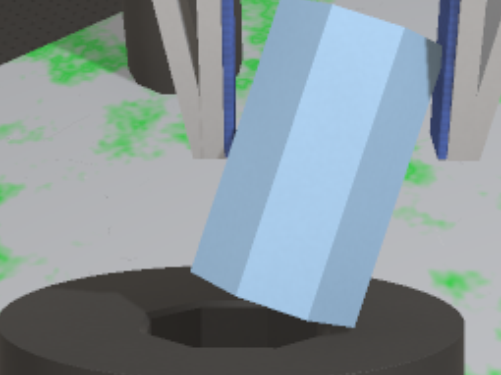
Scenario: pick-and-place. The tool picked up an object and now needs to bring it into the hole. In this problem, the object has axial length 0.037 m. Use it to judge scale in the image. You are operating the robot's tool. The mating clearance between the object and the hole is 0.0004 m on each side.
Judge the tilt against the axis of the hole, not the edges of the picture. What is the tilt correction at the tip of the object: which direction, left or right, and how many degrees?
Right, 18.2°

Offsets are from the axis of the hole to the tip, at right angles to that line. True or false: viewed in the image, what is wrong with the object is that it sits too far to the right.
True

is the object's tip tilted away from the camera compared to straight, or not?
no

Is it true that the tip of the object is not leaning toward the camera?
No

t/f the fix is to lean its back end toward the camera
true
